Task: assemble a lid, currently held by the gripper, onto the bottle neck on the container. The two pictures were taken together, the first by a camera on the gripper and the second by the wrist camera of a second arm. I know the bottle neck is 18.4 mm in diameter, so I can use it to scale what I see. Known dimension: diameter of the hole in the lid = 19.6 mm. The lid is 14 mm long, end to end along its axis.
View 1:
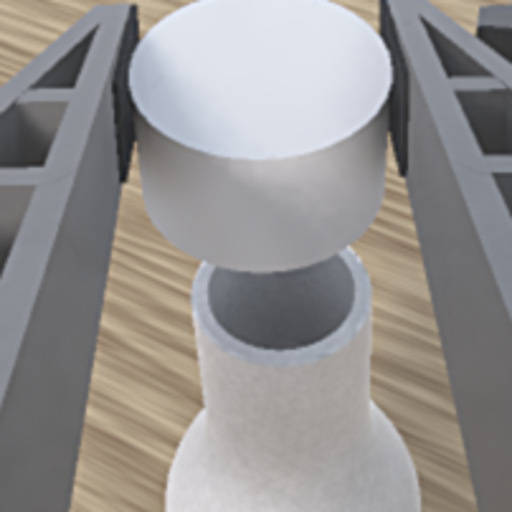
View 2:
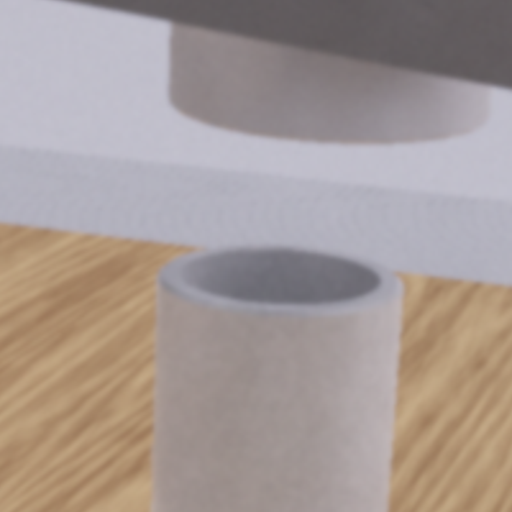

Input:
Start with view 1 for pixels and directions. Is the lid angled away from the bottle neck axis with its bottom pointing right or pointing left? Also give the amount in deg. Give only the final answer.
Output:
Left, 1°
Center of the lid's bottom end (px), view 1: (263, 180)
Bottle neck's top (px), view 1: (281, 289)
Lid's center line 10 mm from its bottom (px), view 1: (260, 104)
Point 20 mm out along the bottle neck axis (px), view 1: (273, 147)
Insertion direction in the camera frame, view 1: [0.06, 0.77, 0.63]
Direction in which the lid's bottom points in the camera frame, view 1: [0.04, 0.77, 0.63]
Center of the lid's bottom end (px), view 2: (328, 108)
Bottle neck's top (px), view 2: (280, 275)
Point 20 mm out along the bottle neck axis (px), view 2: (292, 3)
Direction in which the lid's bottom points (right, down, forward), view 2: [-0.04, 0.93, 0.36]
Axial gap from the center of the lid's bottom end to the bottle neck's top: 12.3 mm
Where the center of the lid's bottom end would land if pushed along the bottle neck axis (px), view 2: (319, 270)
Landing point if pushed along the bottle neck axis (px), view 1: (268, 264)
